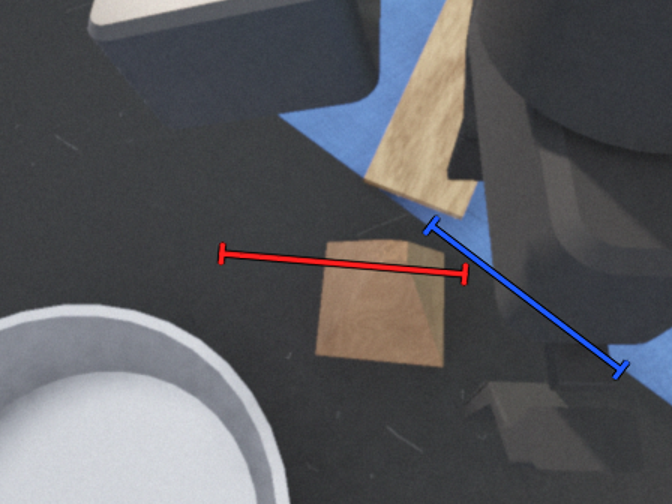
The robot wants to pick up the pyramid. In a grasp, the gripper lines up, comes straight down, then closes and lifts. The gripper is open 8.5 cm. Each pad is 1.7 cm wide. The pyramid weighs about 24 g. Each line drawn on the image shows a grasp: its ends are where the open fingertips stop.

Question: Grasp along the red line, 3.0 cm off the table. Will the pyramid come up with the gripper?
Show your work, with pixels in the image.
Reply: Open fingertips: [221, 253] and [464, 274]
Way in: clear.
The fingers overlap it by 1.4 cm from their tips.
Width at the pads: 2.0 cm
Once gripped, the pads press on it about 25° from head-on.
Weight: about 24 g
Center of mass: [386, 288], 0.0 cm horizontally from the middle of where it's gripped
The pads can hold that.
Answer: Yes.
